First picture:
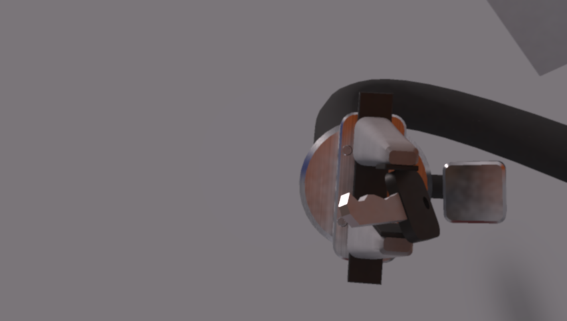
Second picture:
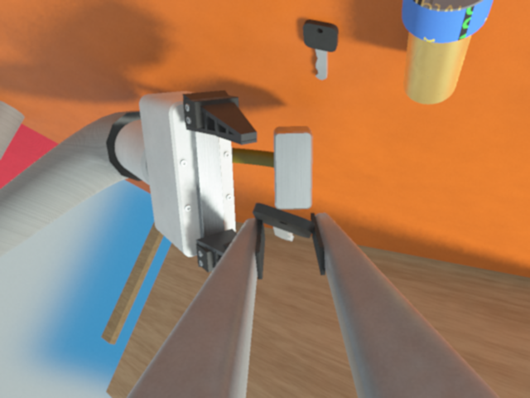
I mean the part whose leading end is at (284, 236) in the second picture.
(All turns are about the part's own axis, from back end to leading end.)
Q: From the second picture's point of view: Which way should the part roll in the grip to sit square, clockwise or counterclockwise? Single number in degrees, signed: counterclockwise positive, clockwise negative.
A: 24
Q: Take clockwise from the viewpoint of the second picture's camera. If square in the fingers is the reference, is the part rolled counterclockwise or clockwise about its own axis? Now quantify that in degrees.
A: clockwise, 24°
